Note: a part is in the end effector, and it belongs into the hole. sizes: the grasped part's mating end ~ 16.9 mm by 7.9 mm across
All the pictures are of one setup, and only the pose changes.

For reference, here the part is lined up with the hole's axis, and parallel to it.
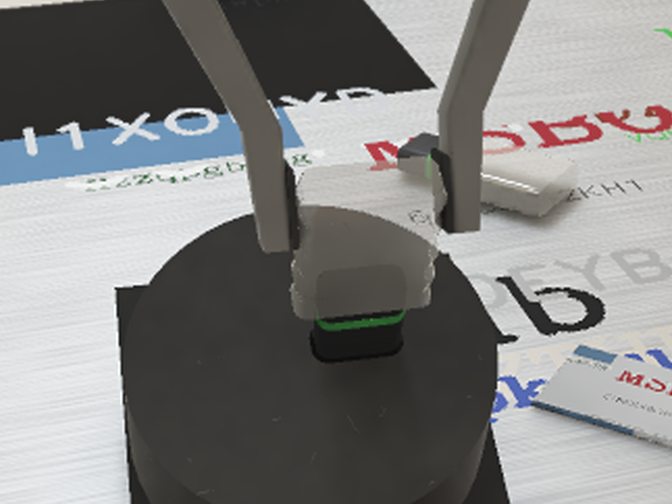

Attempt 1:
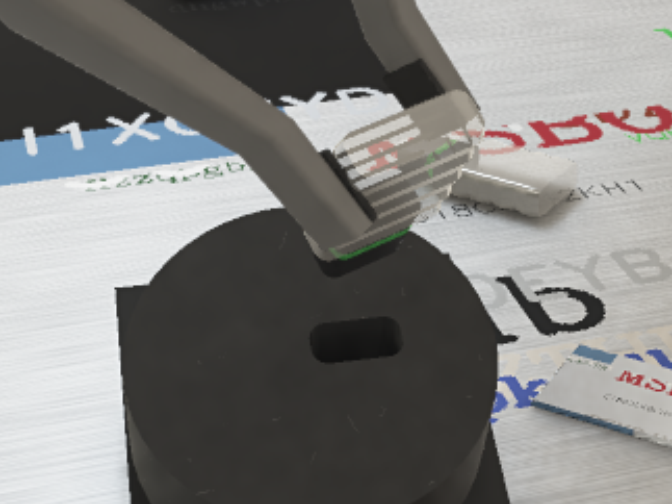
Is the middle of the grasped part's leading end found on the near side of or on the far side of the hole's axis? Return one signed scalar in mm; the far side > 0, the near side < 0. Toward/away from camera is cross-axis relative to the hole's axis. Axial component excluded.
7
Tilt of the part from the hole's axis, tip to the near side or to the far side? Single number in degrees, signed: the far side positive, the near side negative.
13
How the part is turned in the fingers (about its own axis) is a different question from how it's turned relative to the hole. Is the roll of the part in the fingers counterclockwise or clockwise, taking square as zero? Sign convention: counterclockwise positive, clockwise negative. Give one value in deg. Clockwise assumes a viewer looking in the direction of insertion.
-23
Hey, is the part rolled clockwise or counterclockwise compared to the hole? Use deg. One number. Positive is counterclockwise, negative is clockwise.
21
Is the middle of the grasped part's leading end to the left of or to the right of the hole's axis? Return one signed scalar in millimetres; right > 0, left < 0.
-2
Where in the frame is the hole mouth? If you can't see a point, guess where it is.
(356, 339)
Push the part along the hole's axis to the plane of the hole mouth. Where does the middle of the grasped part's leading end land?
(350, 308)

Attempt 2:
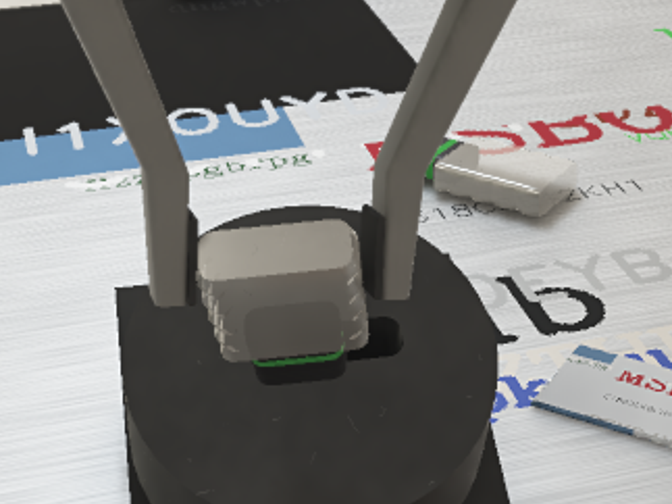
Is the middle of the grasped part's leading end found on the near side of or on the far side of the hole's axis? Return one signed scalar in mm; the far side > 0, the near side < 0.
-13
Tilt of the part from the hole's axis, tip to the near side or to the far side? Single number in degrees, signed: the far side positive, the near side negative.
11
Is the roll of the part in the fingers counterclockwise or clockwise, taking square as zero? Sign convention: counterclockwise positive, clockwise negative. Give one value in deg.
-2
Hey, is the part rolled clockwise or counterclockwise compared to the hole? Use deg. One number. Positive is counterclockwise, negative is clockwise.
-4
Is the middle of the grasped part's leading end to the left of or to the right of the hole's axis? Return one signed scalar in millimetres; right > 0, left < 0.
-10
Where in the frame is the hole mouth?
(356, 339)
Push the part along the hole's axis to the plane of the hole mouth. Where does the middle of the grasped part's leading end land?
(300, 391)

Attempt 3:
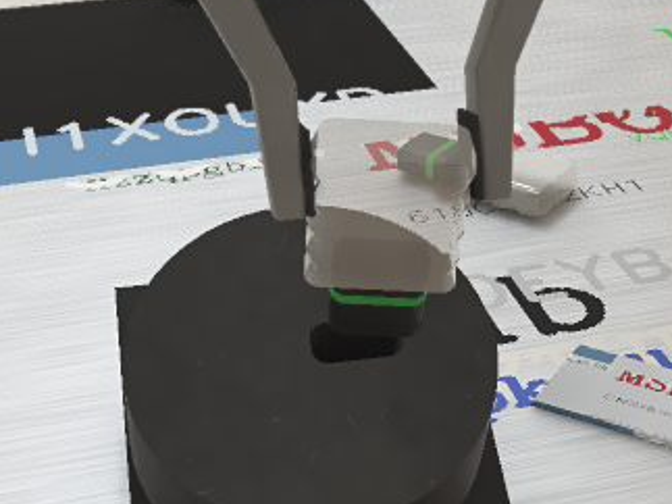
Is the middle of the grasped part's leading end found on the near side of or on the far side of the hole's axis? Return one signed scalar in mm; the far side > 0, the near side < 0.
-10
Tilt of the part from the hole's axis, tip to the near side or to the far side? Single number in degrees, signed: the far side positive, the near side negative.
0
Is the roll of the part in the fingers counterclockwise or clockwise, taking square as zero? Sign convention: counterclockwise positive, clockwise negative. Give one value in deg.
-11
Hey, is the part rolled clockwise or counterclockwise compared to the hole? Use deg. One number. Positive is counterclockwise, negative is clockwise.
-11
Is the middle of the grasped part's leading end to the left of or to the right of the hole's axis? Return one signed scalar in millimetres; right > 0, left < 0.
3
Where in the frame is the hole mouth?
(356, 339)
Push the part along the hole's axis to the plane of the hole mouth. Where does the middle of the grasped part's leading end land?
(367, 384)

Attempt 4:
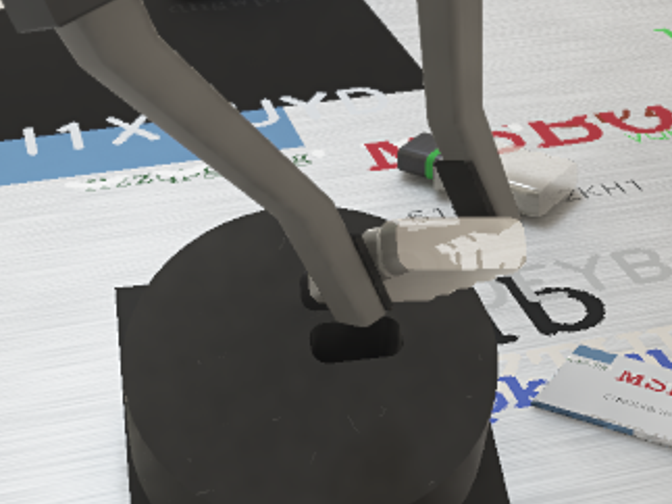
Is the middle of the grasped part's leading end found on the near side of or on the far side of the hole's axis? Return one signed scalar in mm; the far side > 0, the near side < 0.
3
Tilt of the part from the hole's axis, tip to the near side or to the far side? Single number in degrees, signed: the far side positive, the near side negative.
23
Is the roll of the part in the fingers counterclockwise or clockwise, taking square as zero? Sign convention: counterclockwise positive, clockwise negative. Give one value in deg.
-30
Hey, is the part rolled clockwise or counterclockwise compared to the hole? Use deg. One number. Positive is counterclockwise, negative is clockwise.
2
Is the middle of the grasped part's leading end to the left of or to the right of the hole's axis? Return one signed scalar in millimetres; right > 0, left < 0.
-4
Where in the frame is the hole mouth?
(356, 339)
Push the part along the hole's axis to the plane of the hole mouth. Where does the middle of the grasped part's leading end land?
(336, 325)

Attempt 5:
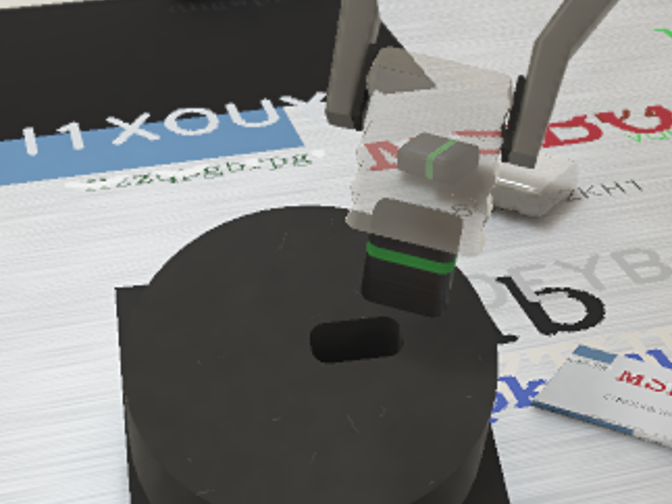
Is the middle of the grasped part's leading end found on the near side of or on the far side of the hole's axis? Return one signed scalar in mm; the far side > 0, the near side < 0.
3
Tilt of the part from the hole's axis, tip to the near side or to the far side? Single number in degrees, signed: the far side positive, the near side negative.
-20
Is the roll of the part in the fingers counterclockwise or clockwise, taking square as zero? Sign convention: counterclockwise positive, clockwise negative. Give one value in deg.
-3
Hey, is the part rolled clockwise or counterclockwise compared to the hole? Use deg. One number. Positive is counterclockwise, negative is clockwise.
-26
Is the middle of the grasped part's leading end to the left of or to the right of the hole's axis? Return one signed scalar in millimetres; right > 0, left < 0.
8
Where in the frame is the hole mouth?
(356, 339)
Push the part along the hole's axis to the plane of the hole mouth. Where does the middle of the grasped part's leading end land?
(399, 332)
